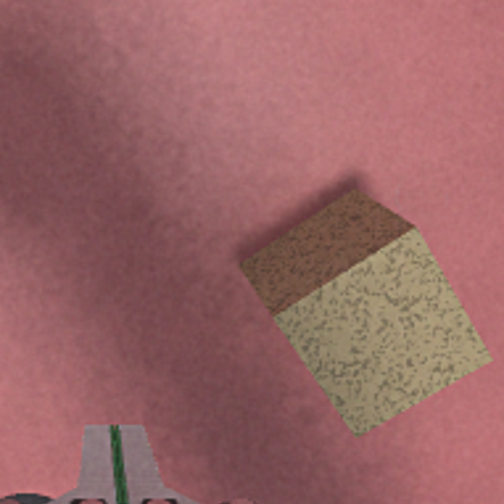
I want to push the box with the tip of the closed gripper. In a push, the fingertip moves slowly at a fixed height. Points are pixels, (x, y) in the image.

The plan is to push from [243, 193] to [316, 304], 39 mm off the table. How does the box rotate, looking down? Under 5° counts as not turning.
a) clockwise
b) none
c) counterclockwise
c
